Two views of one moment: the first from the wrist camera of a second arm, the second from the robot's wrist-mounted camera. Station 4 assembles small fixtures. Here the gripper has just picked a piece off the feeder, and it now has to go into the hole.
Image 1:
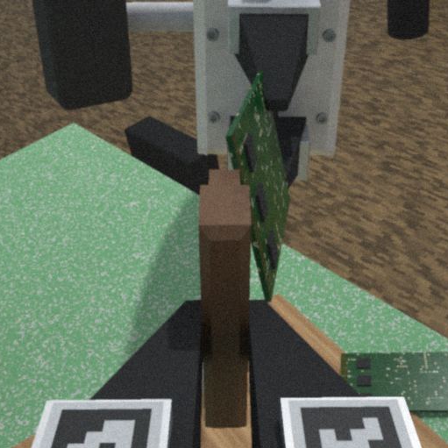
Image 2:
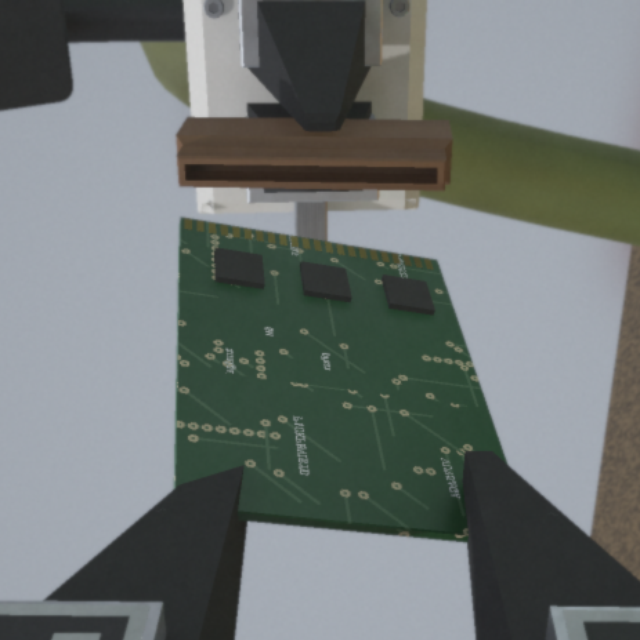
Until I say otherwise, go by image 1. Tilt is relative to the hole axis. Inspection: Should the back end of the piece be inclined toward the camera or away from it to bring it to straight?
The back end should be inclined 9° toward the camera.

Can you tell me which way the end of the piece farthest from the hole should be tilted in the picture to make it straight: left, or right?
Left

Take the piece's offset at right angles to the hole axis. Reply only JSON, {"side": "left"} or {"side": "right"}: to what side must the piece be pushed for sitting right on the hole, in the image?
{"side": "left"}

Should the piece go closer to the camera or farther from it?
Closer

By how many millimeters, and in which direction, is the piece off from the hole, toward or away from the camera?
1.4 mm away from the camera

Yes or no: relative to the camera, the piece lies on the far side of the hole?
Yes
